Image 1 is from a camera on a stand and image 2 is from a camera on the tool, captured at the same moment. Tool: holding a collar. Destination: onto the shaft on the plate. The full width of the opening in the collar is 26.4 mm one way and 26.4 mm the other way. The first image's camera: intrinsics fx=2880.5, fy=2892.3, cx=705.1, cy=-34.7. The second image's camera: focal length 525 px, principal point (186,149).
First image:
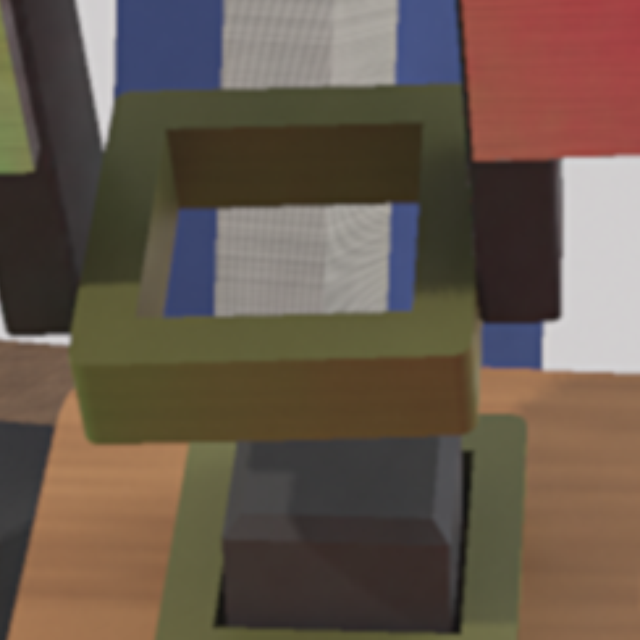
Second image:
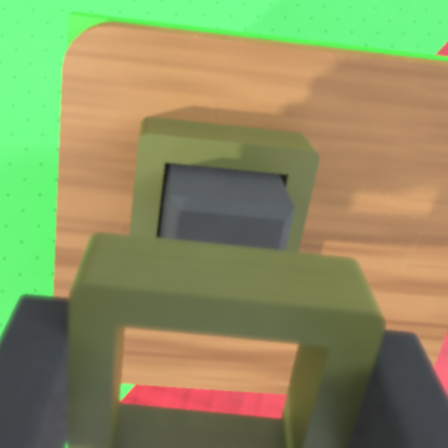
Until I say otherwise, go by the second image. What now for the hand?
Tilt the collar's tail end 4° right, pivoting on its leading end. Move the collar 4.8 mm right. Then push it straight on.
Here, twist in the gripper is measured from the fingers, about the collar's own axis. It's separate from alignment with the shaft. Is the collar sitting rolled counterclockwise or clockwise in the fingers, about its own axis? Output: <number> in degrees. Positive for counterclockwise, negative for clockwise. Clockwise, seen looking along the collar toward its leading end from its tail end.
0
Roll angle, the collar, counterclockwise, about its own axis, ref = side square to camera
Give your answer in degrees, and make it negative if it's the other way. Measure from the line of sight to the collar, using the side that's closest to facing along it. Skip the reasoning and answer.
-7
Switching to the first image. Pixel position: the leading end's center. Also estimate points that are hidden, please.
(295,298)
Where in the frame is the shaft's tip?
(345,444)
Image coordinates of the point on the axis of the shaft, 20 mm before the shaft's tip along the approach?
(342,309)
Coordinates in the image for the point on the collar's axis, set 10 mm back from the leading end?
(286,228)
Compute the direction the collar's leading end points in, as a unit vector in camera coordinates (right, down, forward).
[0.00, 0.77, 0.64]
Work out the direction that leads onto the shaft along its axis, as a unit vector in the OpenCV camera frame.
[-0.06, 0.79, 0.61]
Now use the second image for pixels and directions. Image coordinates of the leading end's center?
(209,348)
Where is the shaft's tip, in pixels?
(225,260)
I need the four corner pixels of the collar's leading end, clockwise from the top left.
(88,229), (362,257), (309,446), (82,424)
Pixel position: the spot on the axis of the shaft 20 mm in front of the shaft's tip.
(238,331)
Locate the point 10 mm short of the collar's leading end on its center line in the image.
(210,403)
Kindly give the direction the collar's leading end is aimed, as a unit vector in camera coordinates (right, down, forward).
[0.03, -0.39, 0.92]
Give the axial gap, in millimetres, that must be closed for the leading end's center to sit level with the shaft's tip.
22.8 mm
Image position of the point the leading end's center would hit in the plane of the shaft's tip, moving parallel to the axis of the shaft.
(200,264)
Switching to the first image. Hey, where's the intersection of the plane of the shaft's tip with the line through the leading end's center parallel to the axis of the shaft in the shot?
(301,453)
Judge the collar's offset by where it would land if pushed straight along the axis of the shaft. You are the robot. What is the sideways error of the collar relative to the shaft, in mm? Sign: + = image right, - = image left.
-4.7 mm
